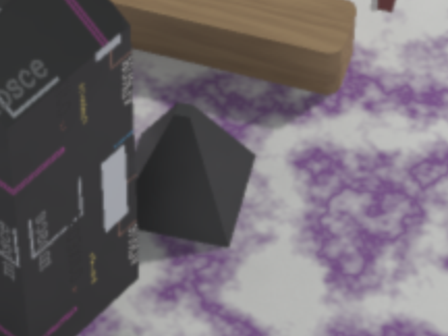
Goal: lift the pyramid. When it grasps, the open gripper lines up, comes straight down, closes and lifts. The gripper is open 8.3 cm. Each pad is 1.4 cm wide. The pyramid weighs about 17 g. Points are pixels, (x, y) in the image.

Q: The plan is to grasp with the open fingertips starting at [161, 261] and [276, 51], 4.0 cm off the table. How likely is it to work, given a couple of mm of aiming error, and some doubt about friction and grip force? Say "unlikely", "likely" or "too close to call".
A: unlikely
